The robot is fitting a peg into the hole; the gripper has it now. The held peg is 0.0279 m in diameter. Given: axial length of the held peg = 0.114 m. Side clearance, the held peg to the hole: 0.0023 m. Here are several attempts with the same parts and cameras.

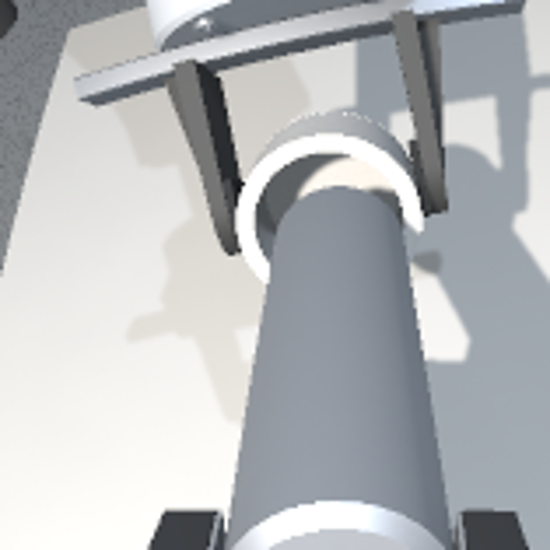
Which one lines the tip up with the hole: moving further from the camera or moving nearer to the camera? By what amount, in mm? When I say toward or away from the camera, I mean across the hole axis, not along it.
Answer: nearer, 4 mm
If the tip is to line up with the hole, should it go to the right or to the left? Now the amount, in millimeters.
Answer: left, 3 mm
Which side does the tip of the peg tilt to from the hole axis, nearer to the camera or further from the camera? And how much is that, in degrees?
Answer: nearer, 2°
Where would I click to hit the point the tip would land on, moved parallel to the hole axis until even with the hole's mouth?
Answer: (339, 242)

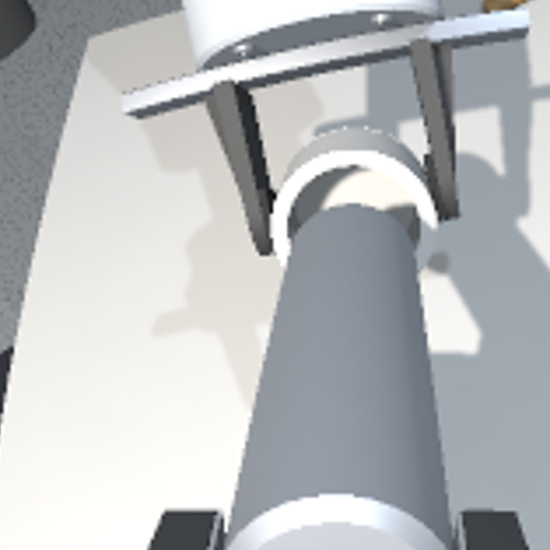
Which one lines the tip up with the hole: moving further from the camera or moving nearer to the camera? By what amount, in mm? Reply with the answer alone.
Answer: 0 mm
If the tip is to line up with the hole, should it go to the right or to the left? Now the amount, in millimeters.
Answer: 0 mm
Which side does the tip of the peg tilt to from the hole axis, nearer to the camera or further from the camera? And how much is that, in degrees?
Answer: 0°
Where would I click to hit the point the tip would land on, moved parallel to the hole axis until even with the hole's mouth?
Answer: (353, 228)

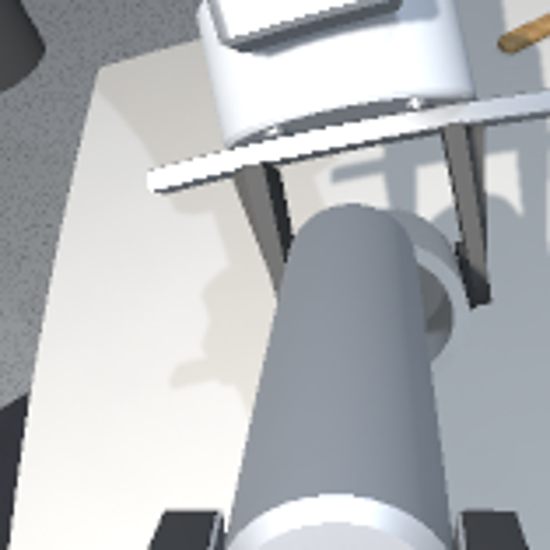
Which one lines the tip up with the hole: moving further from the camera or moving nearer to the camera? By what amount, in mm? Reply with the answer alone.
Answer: further, 20 mm
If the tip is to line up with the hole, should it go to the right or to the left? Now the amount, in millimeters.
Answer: right, 8 mm
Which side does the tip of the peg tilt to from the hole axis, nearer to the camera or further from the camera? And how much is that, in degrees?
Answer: 0°
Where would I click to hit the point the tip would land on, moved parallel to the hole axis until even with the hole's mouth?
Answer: (353, 242)

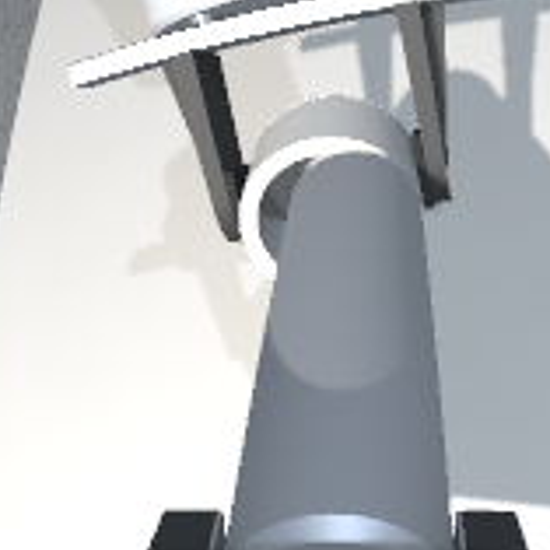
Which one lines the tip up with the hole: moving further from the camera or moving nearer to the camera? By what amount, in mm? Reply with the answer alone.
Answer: further, 4 mm
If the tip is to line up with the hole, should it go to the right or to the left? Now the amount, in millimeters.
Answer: left, 5 mm
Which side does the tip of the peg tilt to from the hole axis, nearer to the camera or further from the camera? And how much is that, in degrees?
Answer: further, 2°
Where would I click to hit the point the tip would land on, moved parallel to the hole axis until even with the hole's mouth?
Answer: (355, 205)

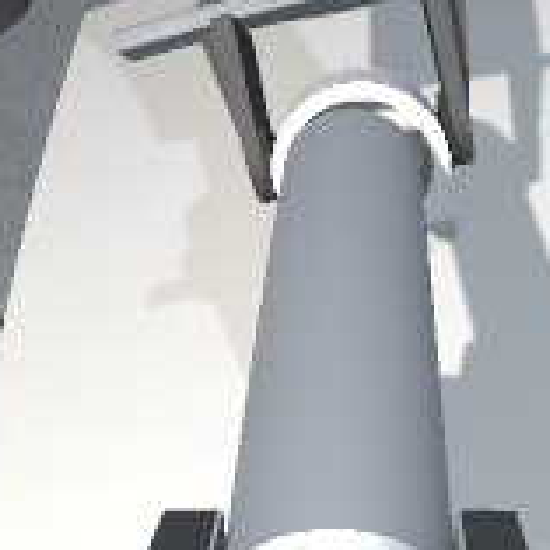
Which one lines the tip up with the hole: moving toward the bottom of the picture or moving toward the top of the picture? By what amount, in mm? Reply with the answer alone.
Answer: down, 5 mm
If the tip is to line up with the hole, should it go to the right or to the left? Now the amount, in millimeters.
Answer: right, 2 mm
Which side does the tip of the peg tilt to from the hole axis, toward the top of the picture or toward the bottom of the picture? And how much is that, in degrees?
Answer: up, 13°
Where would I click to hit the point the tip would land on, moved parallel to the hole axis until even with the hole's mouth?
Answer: (353, 148)
